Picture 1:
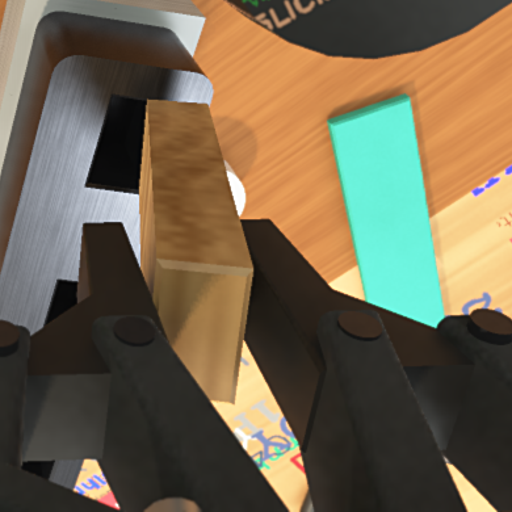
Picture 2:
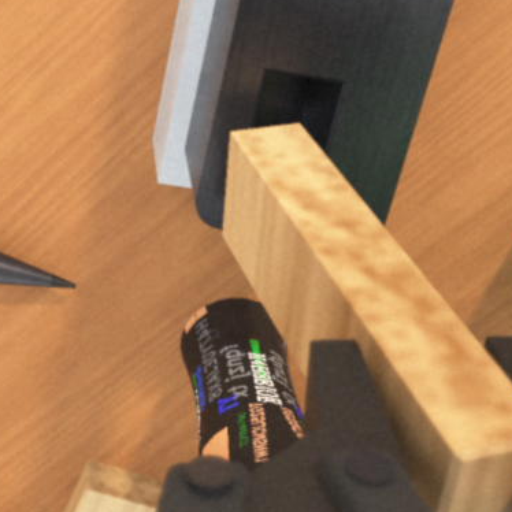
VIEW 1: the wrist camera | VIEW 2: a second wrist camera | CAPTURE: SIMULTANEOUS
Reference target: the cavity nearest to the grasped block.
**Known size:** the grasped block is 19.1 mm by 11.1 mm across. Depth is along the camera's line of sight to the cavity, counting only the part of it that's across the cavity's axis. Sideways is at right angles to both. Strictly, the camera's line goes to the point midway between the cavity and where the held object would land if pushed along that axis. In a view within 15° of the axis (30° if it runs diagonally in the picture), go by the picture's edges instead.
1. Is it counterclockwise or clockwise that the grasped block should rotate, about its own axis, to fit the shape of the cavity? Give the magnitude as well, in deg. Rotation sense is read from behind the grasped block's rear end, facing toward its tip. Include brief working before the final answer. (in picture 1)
Across its tip, its midline runs from (147, 145) to (198, 149)
Matched to the cavity, that would run from (147, 141) to (197, 153)
So it's rolled about 10° counterclockwise
Final answer: clockwise, 10 degrees
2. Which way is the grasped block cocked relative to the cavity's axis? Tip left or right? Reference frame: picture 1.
right
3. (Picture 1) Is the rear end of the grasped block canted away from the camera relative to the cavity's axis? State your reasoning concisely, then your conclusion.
Tip at (172, 147)
50 mm back along its center line: (188, 268)
If it were straight, that would be at (265, 317)
The difference has a component of 66.0 px toward the camera
At about 5.46 px/mm, that's 66.0 / 5.46 = 12.1 mm
Its rear end leans asin(12.1 / 50) = 14° that way, so its tip points away from the camera
Final answer: no
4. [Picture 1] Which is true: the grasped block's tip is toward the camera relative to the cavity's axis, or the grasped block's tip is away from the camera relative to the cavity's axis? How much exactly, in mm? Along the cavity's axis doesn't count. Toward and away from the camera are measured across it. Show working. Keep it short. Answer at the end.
Picture 1: tip at (172, 147), cavity at (130, 146)
Picture 2: tip at (258, 178), cavity at (290, 138)
Let g be the gap along the axis, d the offset away from picture 1's camera, and s the offset to the right in picture 1
s ≈ 7.2 mm
In picture 1 it looks 3.4 mm out along the axis: 0.53 g + 0.85 d - 0.03 s = 3.4
In picture 2 it looks 3.6 mm out along the axis: 0.4 g - 0.92 d + 0.05 s = 3.6
Solving: g = 7.3 mm, d = -0.3 mm
Final answer: toward, 0.3 mm
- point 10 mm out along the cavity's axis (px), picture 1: (142, 171)
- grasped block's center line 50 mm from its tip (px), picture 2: (408, 396)
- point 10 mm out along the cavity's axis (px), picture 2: (301, 162)
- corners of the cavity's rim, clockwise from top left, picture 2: (268, 73), (343, 85), (312, 200), (240, 189)
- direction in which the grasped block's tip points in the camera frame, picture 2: [-0.26, -0.55, 0.80]
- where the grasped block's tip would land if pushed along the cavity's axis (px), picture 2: (252, 160)
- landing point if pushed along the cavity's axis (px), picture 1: (162, 129)
